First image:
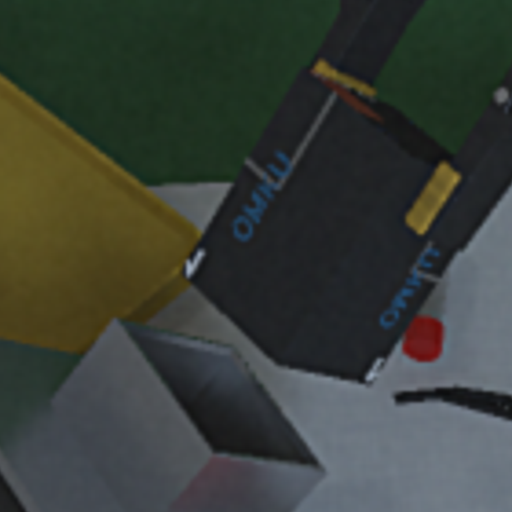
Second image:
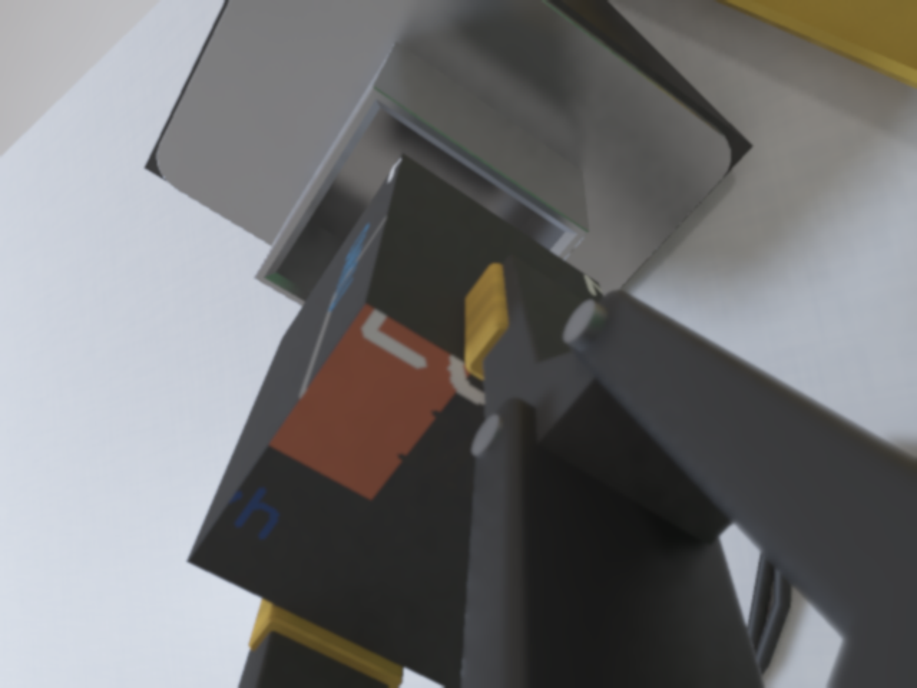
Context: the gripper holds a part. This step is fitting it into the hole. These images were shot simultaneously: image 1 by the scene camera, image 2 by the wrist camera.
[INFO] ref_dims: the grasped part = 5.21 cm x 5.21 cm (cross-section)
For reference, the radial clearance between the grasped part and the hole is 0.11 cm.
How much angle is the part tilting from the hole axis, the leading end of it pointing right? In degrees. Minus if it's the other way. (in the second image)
-3
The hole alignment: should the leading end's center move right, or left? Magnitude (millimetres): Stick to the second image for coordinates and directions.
Left, 8 mm
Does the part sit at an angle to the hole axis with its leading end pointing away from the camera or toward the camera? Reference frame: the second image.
Away
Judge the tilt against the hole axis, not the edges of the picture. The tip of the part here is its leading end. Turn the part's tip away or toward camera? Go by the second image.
toward
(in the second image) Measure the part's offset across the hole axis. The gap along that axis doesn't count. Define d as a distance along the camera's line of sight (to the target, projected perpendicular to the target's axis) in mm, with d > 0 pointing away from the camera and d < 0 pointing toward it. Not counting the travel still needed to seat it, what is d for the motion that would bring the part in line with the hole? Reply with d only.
2
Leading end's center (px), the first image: x=276, y=330
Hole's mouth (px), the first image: x=224, y=396
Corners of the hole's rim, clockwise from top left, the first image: x=129, y=328, x=232, y=351, x=315, y=462, x=215, y=446
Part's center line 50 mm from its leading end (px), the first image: x=356, y=202
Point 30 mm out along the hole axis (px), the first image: x=278, y=331
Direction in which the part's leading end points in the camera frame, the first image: [-0.54, 0.76, 0.36]
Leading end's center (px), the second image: x=437, y=310
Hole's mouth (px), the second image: x=415, y=256
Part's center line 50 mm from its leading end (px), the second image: x=430, y=427
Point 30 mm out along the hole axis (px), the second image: x=399, y=319
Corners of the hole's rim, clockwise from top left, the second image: x=378, y=110, x=565, y=235, x=445, y=377, x=273, y=276
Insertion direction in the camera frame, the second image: [0.08, -0.56, 0.83]
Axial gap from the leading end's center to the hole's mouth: 27 mm
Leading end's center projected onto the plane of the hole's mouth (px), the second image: x=447, y=255
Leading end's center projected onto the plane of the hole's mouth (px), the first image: x=228, y=388
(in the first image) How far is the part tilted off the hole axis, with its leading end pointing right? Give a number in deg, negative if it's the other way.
7
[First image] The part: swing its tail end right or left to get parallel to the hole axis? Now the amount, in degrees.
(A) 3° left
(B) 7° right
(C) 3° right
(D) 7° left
B
